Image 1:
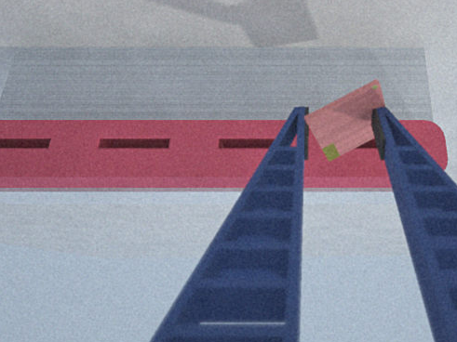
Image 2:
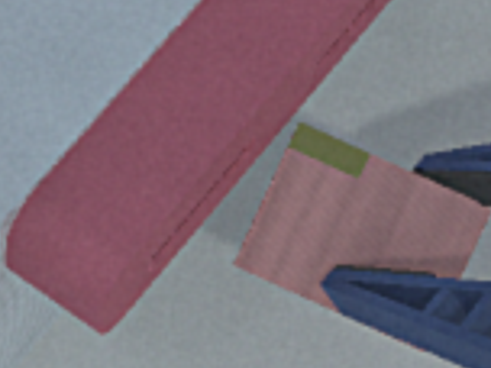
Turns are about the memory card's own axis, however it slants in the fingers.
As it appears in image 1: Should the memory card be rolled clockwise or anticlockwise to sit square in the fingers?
Clockwise
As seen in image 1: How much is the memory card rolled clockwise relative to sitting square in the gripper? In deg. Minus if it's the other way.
-24
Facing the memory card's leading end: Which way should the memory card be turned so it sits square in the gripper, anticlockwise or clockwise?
Anticlockwise
